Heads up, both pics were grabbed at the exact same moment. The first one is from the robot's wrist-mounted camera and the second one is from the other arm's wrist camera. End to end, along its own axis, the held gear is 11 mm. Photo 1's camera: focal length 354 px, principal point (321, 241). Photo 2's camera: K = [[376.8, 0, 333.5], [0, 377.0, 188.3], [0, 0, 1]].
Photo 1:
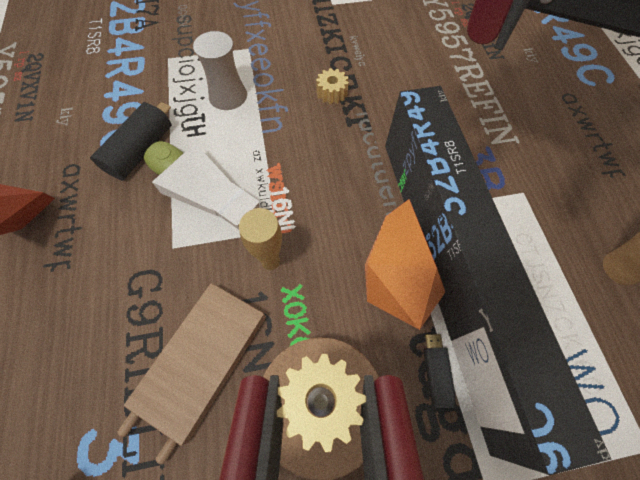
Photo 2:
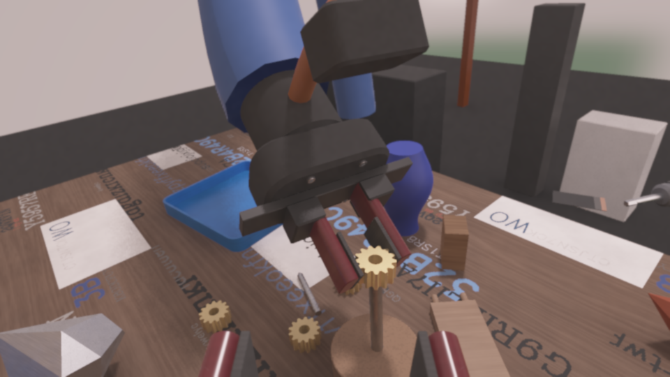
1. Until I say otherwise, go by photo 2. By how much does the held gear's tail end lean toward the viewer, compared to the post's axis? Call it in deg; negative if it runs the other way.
2
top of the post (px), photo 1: (320, 401)
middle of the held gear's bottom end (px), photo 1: (320, 402)
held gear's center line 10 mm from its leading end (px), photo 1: (320, 400)
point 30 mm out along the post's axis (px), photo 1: (322, 402)
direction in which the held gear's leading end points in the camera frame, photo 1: [0.00, 0.45, 0.89]
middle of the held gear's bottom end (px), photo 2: (375, 274)
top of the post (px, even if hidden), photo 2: (375, 277)
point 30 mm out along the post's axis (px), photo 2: (374, 233)
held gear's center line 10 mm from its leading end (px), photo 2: (375, 261)
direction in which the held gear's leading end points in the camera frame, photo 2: [0.04, 0.85, 0.52]
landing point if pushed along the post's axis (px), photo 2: (375, 277)
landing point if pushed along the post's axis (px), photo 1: (320, 402)
